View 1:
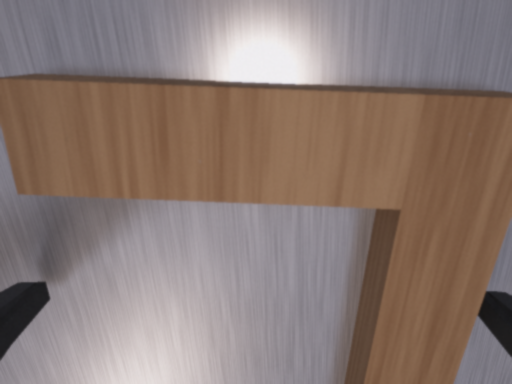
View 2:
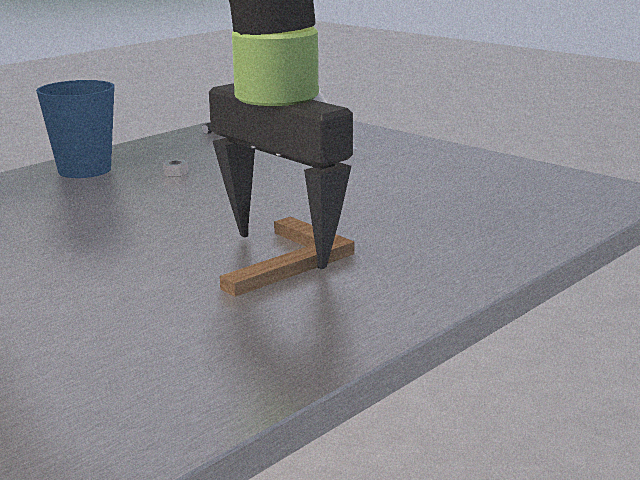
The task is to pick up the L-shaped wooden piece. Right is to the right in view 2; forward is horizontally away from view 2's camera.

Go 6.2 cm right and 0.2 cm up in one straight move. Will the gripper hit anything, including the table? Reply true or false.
true
